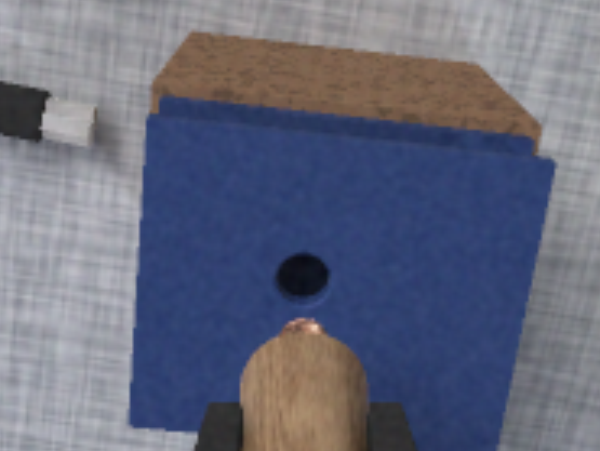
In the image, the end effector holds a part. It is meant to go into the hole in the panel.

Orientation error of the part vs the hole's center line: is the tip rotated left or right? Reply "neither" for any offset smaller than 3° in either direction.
neither
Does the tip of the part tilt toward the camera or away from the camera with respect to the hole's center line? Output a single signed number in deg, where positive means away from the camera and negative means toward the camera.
0
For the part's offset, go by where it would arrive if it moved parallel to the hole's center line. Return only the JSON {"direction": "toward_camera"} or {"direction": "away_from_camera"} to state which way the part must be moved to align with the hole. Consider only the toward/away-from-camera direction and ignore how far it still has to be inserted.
{"direction": "toward_camera"}
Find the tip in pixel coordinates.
[303, 341]
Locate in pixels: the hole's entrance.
[303, 280]
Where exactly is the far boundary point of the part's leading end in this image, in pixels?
[303, 364]
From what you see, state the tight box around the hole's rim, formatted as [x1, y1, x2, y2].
[276, 255, 330, 306]
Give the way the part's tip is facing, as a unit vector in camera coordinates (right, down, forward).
[0.00, -0.35, 0.94]
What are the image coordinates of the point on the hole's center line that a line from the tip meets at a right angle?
[303, 329]
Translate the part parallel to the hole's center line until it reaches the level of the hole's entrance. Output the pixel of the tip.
[303, 291]
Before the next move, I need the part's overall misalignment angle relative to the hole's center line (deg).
0°
